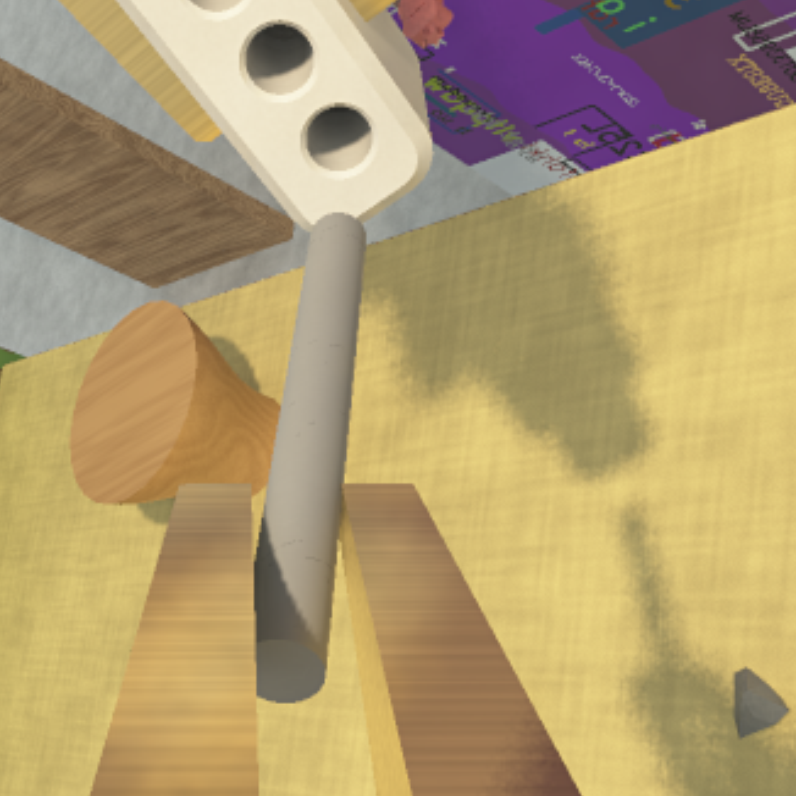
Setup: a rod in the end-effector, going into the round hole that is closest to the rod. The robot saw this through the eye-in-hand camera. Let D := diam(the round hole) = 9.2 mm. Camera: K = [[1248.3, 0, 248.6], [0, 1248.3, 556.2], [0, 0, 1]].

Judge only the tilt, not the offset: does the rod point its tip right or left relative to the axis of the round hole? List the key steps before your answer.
Tip at [338, 239]
50 mm back along its center line: [306, 476]
If it were straight, that would be at [342, 482]
The difference has a component of 35.2 px left
At about 10.65 px/mm, that's 35.2 / 10.65 = 3.3 mm
Its tail end leans asin(3.3 / 50) = 4° that way, so its tip points right
Answer: Right
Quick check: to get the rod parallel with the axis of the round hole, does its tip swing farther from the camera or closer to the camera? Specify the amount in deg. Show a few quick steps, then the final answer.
Tip at [338, 239]
50 mm back along its center line: [306, 476]
If it were straight, that would be at [342, 482]
The difference has a component of 6.1 px closer to the camera
At about 8.49 px/mm, that's 6.1 / 8.49 = 0.7 mm
Its tail end leans asin(0.7 / 50) = 1° that way, so its tip points farther from the camera
Answer: Closer, 1 degree
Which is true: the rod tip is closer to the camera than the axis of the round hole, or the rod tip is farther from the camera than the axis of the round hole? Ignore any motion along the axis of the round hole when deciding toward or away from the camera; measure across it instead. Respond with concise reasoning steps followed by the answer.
Tip at [338, 239], round hole at [339, 141]
Gap along the axis ≈ 24.2 mm
Pushed straight in, it lands at [337, 159]
Its miss has a component of 17.5 px farther from the camera
Scale that way ≈ 7.0 px/mm
Offset = 17.5 / 7.0 = 2.5 mm
Answer: Farther
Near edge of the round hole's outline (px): [338, 108]
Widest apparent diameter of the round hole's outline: 67 px
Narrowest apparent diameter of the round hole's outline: 64 px
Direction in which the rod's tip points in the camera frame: [0.11, -0.64, 0.76]
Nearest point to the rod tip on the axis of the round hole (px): [340, 220]
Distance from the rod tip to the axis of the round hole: 2.5 mm
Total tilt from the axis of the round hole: 4 degrees
